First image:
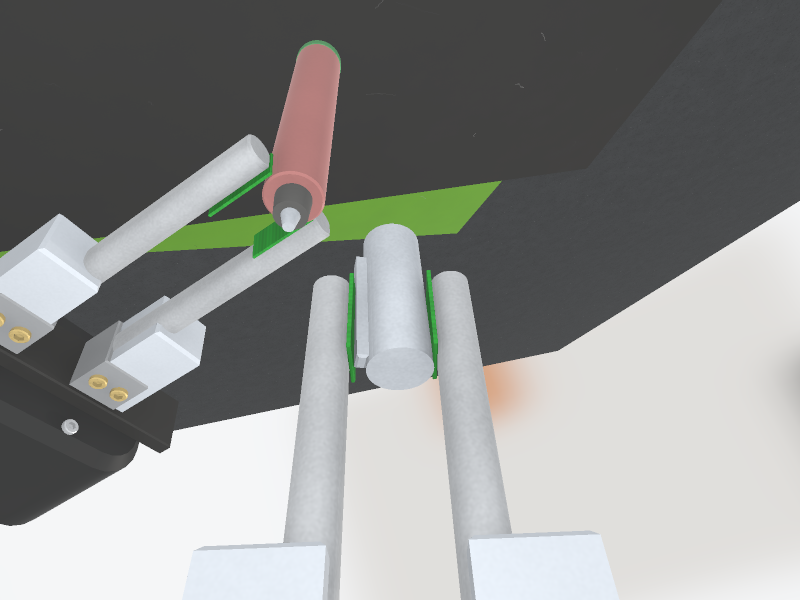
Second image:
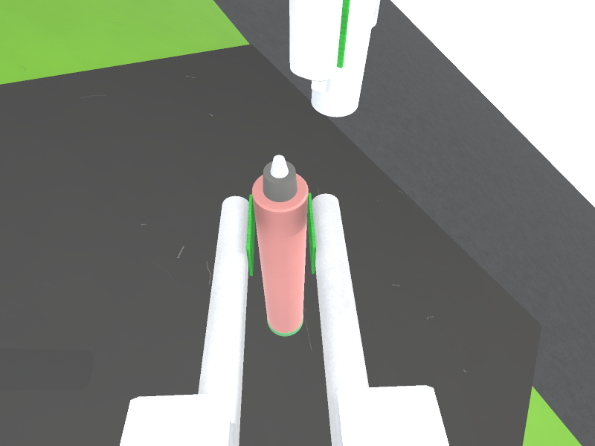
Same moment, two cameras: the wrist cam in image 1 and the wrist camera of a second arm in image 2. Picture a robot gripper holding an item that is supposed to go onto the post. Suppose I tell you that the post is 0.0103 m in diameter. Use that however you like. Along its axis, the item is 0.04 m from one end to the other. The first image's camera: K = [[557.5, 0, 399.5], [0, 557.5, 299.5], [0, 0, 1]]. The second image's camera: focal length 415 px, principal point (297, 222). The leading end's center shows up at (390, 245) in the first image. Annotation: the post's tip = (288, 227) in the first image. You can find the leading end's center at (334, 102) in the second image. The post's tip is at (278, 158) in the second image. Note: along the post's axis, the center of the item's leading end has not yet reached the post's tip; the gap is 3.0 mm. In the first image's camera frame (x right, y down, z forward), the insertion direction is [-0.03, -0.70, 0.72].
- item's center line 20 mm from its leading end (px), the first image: (394, 299)
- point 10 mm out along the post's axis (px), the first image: (283, 252)
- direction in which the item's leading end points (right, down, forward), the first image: [-0.06, -0.70, 0.71]
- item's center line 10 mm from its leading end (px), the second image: (338, 72)
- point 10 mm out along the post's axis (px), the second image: (277, 130)
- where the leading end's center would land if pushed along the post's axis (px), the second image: (333, 111)
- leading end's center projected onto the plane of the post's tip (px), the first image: (390, 237)
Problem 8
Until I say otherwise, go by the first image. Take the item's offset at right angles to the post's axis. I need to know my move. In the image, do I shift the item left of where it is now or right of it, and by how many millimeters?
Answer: Left of it, 26 mm
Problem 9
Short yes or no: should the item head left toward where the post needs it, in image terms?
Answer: Yes
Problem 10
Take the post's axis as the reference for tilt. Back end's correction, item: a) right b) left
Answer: b
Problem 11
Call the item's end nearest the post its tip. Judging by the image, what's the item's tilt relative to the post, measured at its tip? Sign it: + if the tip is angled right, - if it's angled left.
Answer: -2°
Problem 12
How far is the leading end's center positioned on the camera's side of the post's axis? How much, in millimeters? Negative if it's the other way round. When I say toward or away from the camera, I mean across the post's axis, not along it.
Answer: 0
